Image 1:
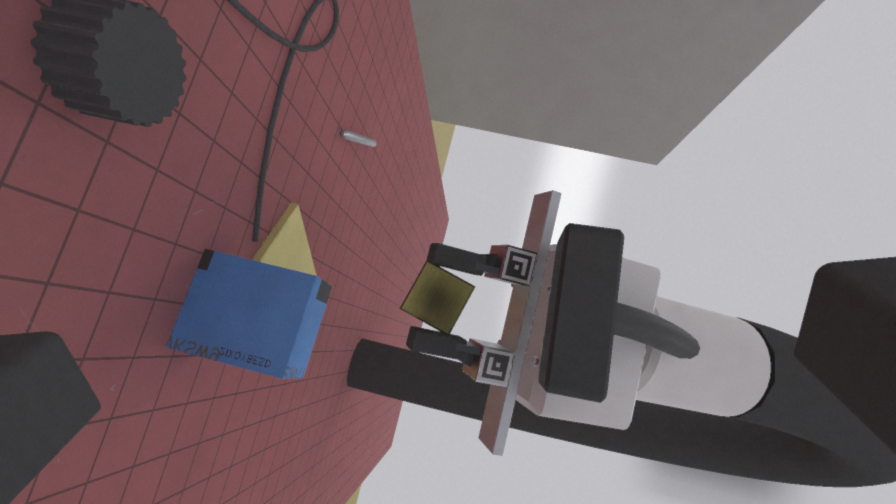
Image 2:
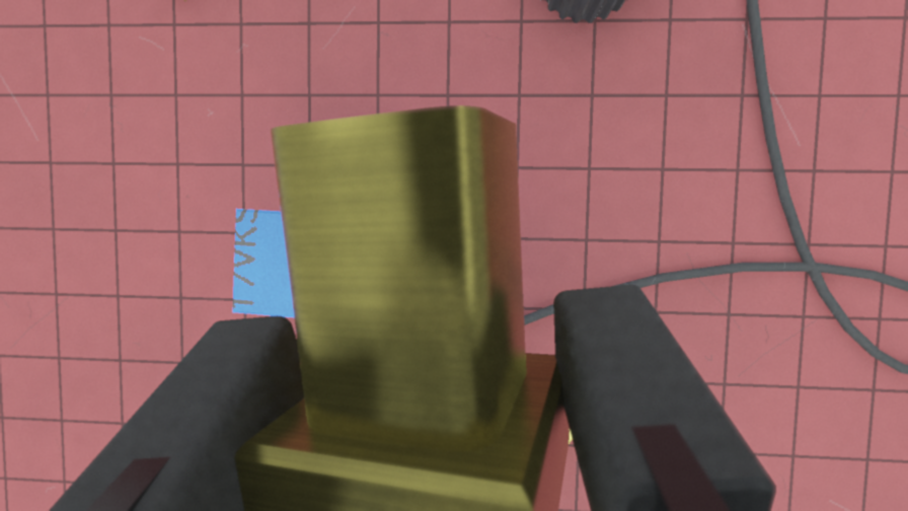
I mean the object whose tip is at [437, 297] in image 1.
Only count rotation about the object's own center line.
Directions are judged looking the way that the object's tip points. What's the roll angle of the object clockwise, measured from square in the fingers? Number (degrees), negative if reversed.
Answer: -15
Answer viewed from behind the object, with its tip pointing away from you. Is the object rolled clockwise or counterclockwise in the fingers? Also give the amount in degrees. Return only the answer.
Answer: 15° counterclockwise
